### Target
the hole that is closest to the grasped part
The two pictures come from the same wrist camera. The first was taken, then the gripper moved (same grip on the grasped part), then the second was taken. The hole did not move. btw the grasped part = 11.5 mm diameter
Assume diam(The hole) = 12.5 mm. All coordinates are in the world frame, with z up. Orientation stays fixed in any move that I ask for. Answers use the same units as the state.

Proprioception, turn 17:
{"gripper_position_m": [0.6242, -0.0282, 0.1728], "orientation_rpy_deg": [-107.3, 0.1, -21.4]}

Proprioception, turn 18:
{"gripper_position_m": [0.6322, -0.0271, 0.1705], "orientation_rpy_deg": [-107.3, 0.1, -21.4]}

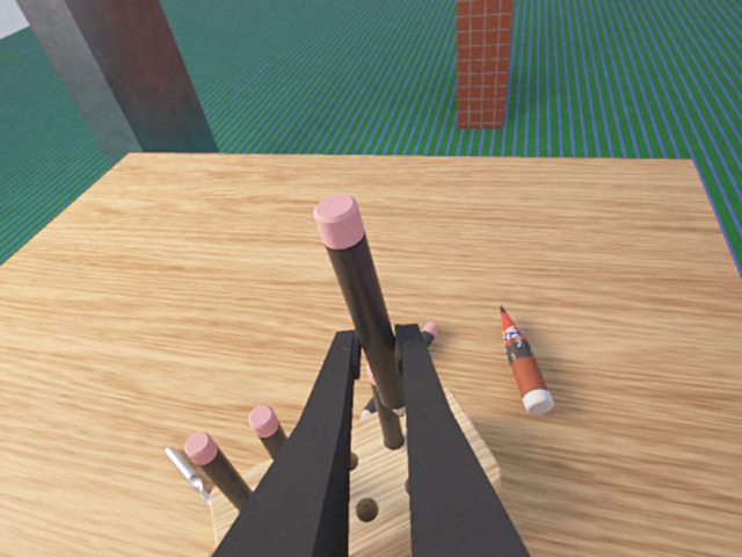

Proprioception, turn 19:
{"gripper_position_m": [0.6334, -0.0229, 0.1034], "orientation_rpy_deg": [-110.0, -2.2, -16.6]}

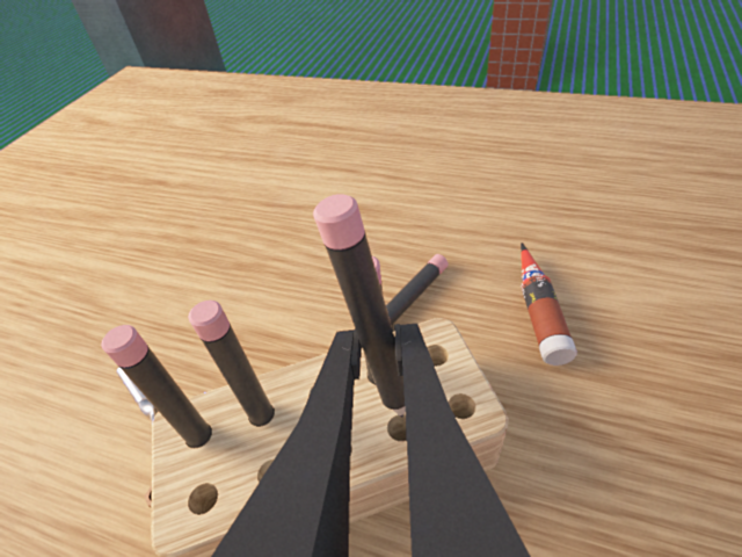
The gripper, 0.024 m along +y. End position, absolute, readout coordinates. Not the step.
[0.6334, 0.0011, 0.1034]
